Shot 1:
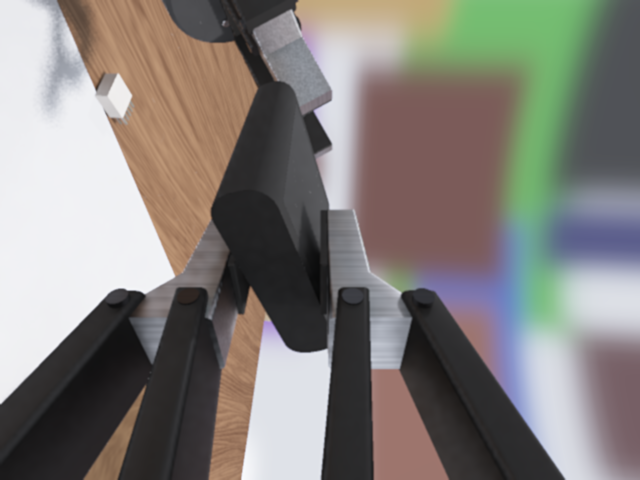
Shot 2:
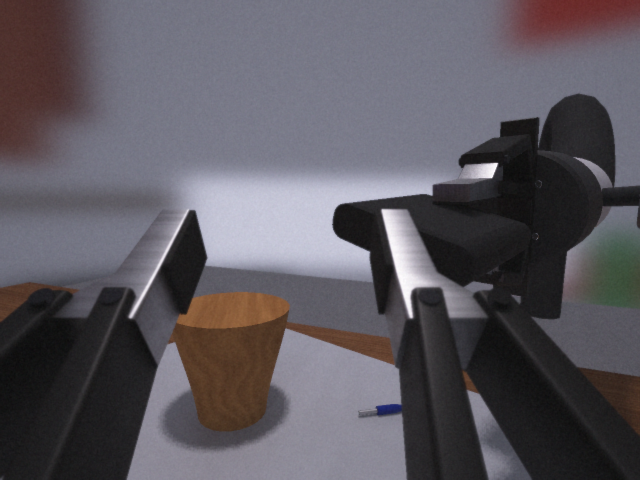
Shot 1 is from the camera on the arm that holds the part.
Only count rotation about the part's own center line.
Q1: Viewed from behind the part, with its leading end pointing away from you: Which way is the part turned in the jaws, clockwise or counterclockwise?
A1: Counterclockwise
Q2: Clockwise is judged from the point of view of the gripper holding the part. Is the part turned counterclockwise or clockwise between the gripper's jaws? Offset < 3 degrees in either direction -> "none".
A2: Counterclockwise
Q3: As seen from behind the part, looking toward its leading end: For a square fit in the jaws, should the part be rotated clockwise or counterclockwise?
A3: Clockwise
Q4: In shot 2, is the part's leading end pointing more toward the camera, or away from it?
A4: Toward
